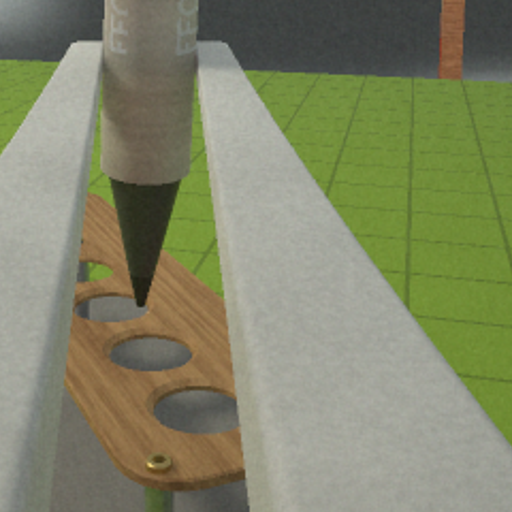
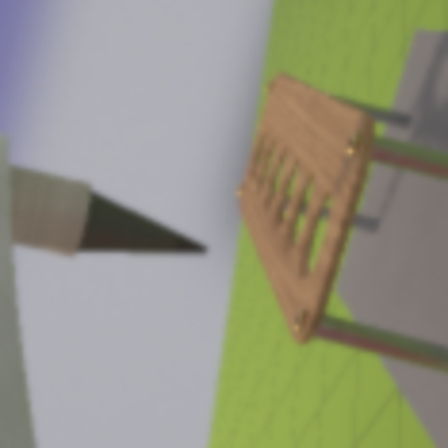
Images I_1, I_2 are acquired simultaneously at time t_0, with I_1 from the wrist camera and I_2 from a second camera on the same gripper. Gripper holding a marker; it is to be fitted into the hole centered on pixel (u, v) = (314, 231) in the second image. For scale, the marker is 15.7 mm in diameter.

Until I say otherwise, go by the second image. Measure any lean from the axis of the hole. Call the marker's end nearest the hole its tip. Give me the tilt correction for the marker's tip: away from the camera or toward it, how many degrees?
Toward the camera, 6°
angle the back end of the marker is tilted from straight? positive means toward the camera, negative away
+6°
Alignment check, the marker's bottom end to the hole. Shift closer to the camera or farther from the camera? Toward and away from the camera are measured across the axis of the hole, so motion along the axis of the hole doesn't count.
Closer
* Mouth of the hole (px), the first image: (200, 404)
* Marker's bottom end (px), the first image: (140, 304)
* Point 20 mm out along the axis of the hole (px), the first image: (201, 300)
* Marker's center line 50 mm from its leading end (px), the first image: (150, 36)
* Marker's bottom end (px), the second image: (206, 250)
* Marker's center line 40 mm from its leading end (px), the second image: (17, 205)
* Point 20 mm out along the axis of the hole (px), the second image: (217, 206)
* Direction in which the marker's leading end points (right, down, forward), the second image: [0.97, 0.23, 0.06]
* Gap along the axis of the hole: 19.1 mm
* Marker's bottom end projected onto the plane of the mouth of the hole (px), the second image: (297, 274)
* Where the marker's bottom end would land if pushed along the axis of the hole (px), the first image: (140, 403)
